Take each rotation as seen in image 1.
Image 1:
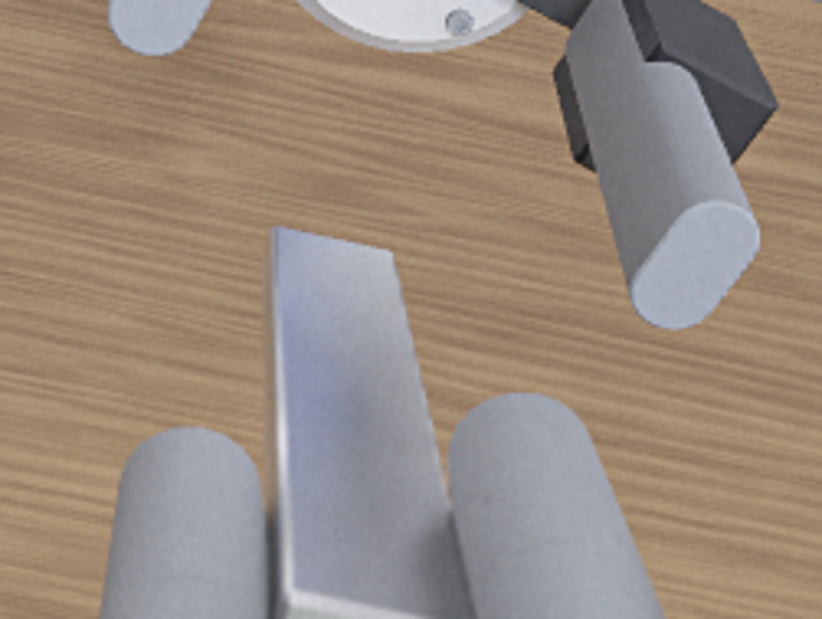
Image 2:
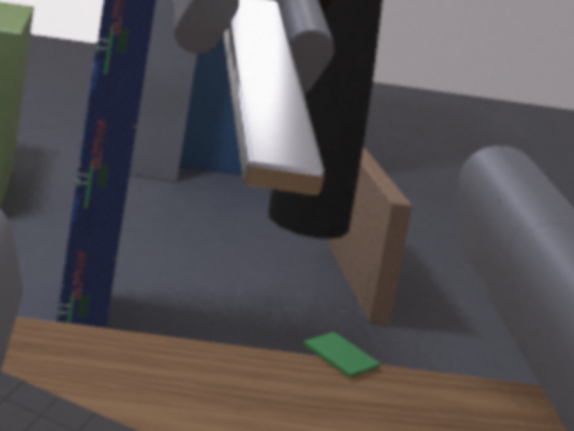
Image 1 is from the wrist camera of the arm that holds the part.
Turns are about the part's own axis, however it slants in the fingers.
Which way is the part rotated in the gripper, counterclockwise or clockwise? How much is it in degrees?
Clockwise, 19.7 degrees
